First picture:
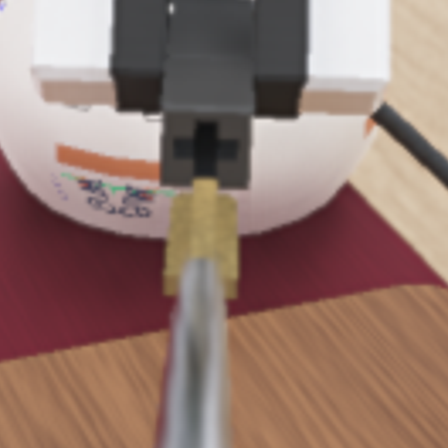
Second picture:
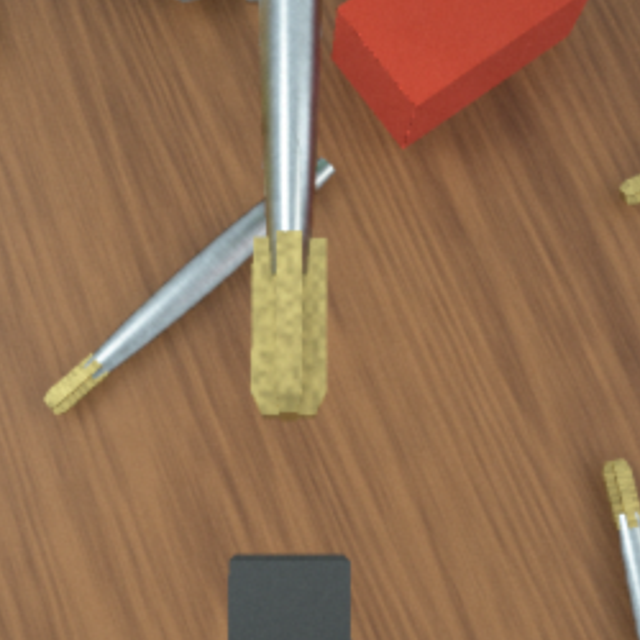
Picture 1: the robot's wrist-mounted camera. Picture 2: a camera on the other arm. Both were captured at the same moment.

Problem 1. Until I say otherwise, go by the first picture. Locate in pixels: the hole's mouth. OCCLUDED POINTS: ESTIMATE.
(205, 149)
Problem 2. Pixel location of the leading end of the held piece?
(204, 198)
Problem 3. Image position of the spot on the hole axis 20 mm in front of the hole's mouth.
(201, 256)
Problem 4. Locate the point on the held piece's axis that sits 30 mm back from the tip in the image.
(194, 416)
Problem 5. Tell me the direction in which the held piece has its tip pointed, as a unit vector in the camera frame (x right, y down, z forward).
[0.03, -0.45, 0.89]
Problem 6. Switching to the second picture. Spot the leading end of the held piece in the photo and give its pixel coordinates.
(288, 416)
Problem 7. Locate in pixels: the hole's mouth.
(289, 553)
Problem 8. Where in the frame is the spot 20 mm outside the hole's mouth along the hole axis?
(289, 280)
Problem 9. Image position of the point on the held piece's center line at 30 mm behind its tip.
(290, 49)
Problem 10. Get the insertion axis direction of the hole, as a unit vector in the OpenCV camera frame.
[0.00, 0.96, -0.29]
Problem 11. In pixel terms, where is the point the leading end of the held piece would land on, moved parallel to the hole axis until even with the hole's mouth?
(288, 553)
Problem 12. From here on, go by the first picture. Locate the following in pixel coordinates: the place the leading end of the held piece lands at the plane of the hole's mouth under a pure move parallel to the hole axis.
(206, 149)
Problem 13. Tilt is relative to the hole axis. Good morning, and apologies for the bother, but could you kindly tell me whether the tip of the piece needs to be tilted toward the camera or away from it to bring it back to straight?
Away
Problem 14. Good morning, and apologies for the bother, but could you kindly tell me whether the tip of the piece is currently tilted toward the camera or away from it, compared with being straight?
Toward
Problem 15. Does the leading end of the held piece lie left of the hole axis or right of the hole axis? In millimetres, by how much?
0 mm
